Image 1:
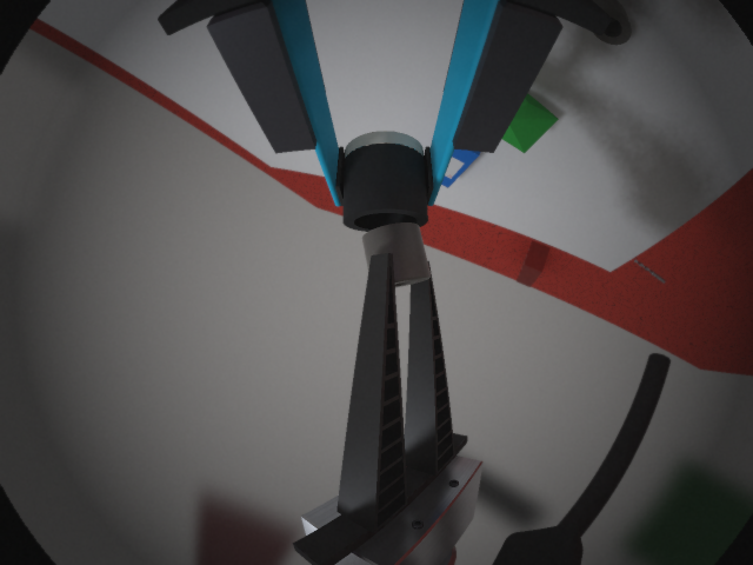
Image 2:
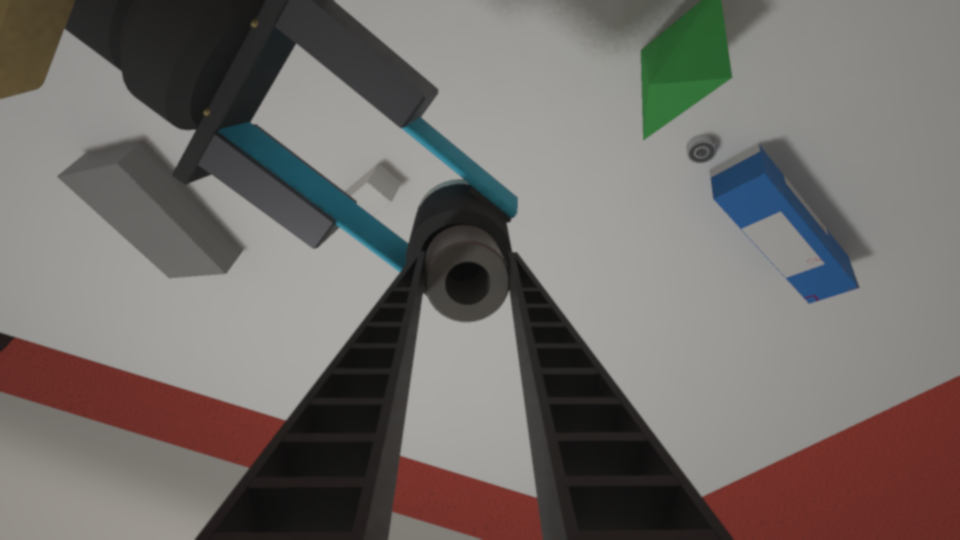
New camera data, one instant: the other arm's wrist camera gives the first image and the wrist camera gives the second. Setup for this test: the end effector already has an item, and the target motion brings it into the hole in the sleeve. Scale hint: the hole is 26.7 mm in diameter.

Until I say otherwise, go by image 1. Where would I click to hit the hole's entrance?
(385, 222)
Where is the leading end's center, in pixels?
(390, 233)
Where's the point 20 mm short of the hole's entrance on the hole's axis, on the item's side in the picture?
(386, 269)
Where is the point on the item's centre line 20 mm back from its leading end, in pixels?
(400, 279)
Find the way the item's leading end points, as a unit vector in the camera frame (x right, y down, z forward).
[-0.20, -0.97, 0.12]
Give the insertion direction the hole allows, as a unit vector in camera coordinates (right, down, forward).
[-0.02, -1.00, 0.06]
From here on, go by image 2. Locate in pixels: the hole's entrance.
(459, 260)
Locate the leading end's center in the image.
(463, 262)
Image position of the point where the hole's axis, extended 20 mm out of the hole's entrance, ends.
(458, 289)
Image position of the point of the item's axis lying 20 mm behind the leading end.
(467, 281)
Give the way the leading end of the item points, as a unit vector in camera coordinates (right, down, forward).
[-0.08, -0.28, 0.96]
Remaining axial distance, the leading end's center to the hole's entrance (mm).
4.7 mm
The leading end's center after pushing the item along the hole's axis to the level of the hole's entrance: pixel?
(463, 255)
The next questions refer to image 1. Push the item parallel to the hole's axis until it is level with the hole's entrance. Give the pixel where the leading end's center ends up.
(390, 222)
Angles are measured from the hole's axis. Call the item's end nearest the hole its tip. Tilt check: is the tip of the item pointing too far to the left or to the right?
left
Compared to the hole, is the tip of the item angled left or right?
Left.
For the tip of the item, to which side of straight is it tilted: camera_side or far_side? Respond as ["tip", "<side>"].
["tip", "far_side"]
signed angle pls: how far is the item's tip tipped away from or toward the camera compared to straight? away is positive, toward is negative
+3°
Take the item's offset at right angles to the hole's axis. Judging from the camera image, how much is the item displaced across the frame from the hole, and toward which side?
2.1 mm toward the right
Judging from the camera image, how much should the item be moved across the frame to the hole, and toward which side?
2.1 mm toward the left
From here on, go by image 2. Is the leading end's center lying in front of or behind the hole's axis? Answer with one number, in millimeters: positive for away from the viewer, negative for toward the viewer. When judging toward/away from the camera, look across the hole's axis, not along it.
-1.7
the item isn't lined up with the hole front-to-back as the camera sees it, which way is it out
forward, toward the camera
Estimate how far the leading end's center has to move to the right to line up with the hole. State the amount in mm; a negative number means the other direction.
-1.3
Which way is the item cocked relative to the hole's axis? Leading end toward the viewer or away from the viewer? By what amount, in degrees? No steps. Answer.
Away, 10 degrees
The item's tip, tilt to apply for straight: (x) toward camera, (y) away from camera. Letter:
x
